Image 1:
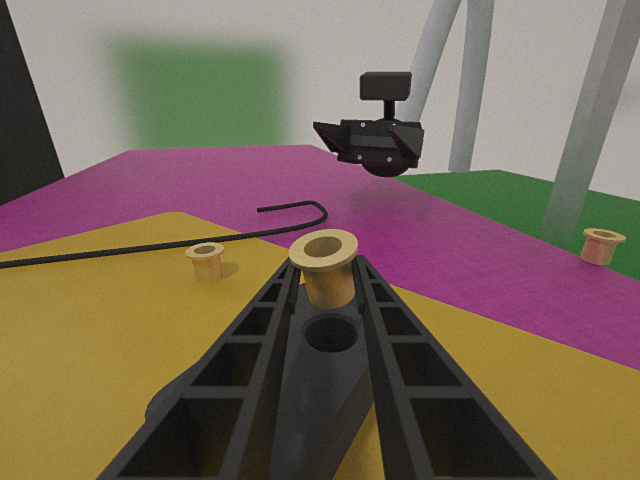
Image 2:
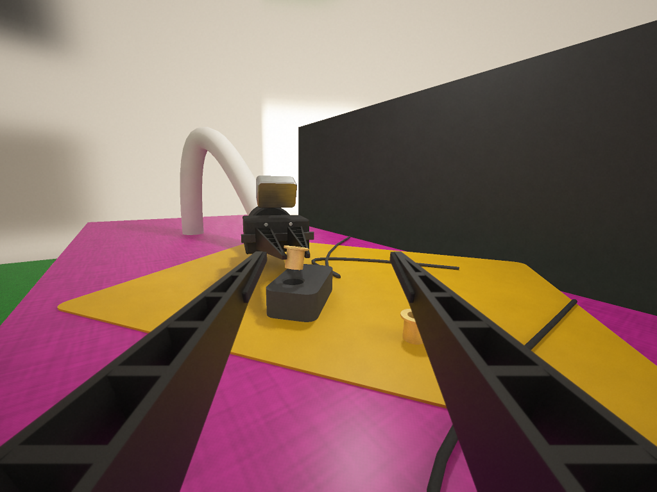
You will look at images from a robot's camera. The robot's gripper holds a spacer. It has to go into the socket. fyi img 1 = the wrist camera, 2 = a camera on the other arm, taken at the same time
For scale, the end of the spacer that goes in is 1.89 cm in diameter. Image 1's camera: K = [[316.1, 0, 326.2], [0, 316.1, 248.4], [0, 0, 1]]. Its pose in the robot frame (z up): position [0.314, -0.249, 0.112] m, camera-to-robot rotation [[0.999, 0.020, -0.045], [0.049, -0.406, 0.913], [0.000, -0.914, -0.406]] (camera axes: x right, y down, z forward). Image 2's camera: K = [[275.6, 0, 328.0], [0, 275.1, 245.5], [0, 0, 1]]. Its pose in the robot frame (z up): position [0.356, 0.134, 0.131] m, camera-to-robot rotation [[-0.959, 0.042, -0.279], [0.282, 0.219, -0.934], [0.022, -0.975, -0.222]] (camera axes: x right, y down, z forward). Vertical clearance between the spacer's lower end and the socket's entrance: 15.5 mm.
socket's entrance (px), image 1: (331, 330)
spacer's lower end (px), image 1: (331, 292)
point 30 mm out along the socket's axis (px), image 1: (331, 265)
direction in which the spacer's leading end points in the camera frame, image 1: [0.16, 0.84, 0.53]
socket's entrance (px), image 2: (293, 280)
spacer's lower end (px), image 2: (293, 268)
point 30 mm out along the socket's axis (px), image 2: (293, 253)
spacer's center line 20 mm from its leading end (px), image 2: (296, 249)
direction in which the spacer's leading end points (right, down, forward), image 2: [-0.12, 0.99, 0.04]
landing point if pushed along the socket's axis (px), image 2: (293, 282)
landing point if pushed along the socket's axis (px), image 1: (331, 323)
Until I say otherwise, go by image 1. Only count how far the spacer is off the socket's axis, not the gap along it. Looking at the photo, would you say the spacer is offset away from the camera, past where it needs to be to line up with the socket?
Yes
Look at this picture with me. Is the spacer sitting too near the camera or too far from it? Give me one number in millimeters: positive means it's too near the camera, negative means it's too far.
-5 mm
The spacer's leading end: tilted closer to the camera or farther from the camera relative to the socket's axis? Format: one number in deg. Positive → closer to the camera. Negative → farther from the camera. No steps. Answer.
-8
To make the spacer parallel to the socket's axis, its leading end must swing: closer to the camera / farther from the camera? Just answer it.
closer
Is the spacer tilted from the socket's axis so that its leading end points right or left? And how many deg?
right, 9 degrees
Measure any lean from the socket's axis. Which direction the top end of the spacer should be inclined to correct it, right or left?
It should be inclined to the right.
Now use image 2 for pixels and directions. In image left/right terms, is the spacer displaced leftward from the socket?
No
